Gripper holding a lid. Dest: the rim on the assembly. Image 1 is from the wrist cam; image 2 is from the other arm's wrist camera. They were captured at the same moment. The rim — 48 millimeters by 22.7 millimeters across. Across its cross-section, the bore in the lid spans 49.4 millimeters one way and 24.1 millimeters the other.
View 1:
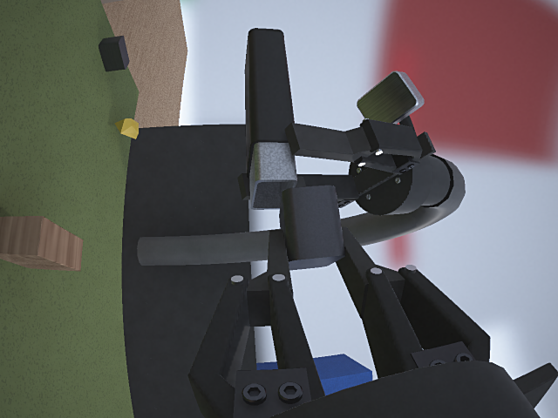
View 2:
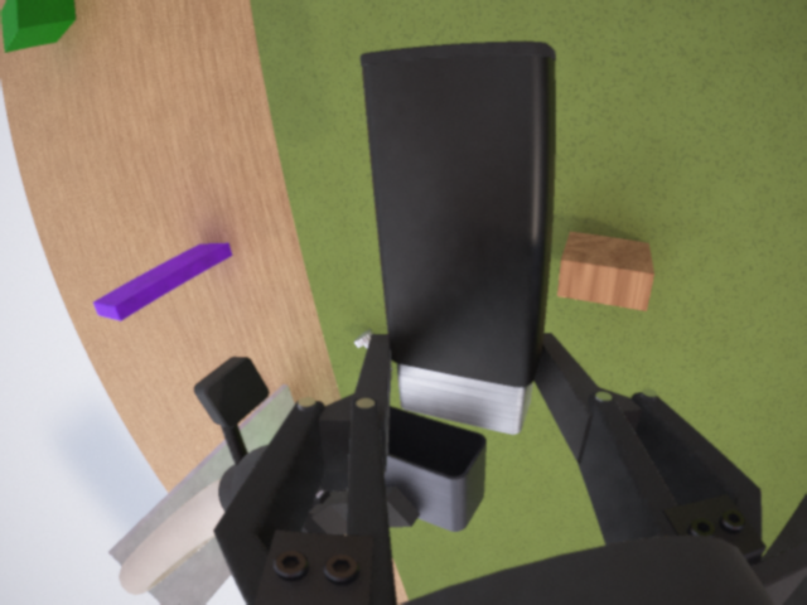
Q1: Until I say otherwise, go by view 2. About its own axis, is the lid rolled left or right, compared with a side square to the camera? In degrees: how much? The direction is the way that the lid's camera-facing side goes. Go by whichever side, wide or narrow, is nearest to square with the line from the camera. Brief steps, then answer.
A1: Across its leading end, its midline runs from (362, 419) to (477, 458)
Square to the camera, that would run from (350, 444) to (481, 430)
So it's rolled about 34° left
So: 34° left
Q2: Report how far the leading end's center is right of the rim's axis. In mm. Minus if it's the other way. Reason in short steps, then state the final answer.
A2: Leading end at (416, 438), rim at (466, 402)
Gap along the axis ≈ 10.0 mm
Pushed straight on, it lands at (414, 419)
Its miss has a component of 51.9 px left
Scale that way ≈ 2.63 px/mm
Offset = 51.9 / 2.63 = 19.7 mm
So: -19.7
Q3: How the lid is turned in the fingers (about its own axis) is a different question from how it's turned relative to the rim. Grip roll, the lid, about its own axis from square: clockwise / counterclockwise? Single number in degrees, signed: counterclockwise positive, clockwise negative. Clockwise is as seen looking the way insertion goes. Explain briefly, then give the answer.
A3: Across its leading end, its midline runs from (362, 419) to (477, 458)
Square in the fingers, that would run from (362, 419) to (477, 458)
So it's rolled about 0°
So: 0
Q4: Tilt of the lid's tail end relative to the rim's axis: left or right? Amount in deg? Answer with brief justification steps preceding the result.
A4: Leading end at (416, 438)
30 mm back along its center line: (421, 487)
If it were straight, that would be at (419, 485)
The difference has a component of 1.5 px right
At about 2.31 px/mm, that's 1.5 / 2.31 = 0.6 mm
Its tail end leans asin(0.6 / 30) = 1° that way, so its leading end points left
So: 1° right
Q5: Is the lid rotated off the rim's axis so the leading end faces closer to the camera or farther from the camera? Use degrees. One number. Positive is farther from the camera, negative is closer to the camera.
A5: 2
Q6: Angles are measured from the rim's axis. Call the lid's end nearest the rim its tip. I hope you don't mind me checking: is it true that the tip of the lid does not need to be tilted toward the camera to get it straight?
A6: No
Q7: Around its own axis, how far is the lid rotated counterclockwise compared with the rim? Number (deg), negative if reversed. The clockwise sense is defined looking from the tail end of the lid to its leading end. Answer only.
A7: 7
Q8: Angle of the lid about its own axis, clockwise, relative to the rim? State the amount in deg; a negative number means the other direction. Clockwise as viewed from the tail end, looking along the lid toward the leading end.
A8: -7
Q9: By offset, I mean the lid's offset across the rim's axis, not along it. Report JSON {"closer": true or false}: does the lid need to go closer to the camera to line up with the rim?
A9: {"closer": false}
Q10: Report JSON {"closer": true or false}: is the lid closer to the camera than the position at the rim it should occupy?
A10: {"closer": true}
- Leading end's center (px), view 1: (304, 203)
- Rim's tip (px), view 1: (271, 196)
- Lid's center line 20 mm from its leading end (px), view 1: (308, 238)
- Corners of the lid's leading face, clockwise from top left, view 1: (282, 188), (337, 184), (319, 213), (278, 217)
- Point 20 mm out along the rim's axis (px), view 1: (273, 228)
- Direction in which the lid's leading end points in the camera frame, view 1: [-0.09, -0.95, 0.28]
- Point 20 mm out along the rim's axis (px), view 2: (465, 438)
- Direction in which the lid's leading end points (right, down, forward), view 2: [-0.09, -0.90, -0.43]
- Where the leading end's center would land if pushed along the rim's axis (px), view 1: (302, 186)
